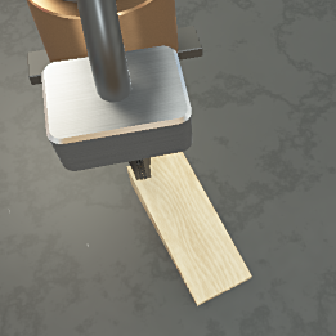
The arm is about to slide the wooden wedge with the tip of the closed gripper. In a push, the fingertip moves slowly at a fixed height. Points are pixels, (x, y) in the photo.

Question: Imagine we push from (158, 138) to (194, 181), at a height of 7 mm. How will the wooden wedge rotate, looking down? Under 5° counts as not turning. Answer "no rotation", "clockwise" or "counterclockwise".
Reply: clockwise
